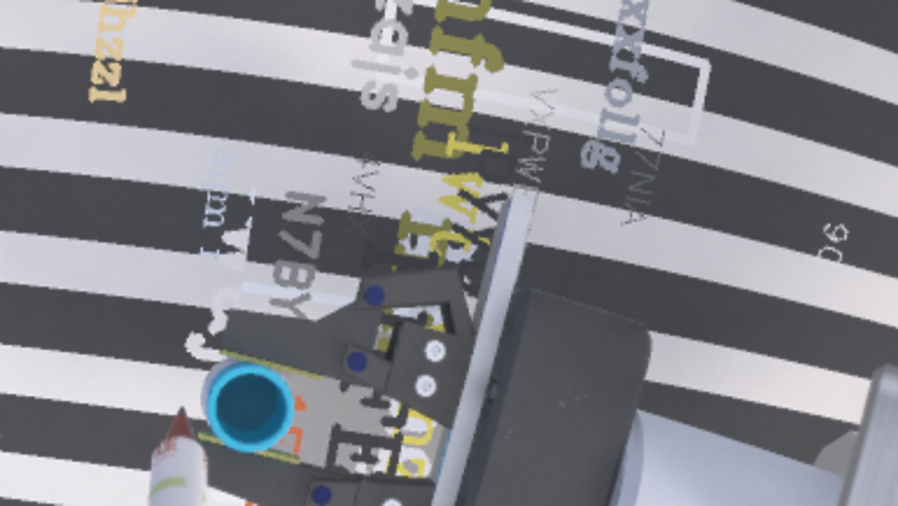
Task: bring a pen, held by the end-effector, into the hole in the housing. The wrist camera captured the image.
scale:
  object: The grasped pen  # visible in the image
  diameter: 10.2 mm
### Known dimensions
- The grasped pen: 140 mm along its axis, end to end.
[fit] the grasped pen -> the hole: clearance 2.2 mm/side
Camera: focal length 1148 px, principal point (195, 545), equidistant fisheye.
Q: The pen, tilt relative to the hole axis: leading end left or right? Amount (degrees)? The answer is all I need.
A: 0°

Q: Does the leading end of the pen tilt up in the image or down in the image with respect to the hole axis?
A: up

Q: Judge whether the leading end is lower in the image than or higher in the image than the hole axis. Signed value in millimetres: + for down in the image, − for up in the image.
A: 0
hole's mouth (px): (250, 408)
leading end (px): (182, 408)
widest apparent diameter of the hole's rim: 70 px
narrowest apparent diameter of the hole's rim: 70 px
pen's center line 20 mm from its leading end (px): (179, 452)
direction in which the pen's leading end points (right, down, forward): [0.01, -0.52, 0.85]
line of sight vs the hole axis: 4°
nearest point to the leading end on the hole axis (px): (251, 409)
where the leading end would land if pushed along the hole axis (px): (182, 407)
